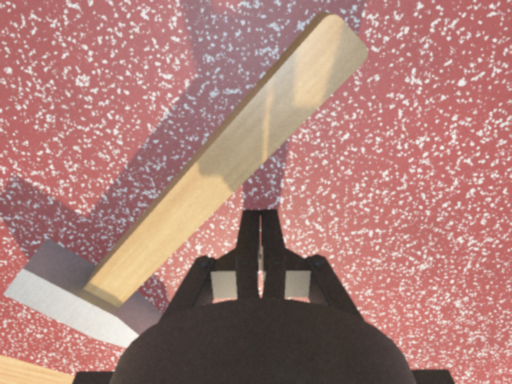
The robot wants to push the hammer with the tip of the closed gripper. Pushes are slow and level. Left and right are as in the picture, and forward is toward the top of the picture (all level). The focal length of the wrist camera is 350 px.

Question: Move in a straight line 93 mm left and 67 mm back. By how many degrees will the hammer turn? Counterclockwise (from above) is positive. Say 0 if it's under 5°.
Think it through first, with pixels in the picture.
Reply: The push goes from (260, 221) to (99, 316).
In the picture, it goes mostly left.
The center of mass is at (100, 287). Projected to the push's height, it's at (105, 278).
The push's line passes below the center of mass.
Pushing left, below the center of mass, turns it clockwise.
Answer: -38

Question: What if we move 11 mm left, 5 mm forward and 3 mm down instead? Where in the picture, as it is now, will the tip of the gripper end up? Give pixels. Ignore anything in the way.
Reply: (238, 208)

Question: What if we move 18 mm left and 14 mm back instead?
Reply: (224, 244)
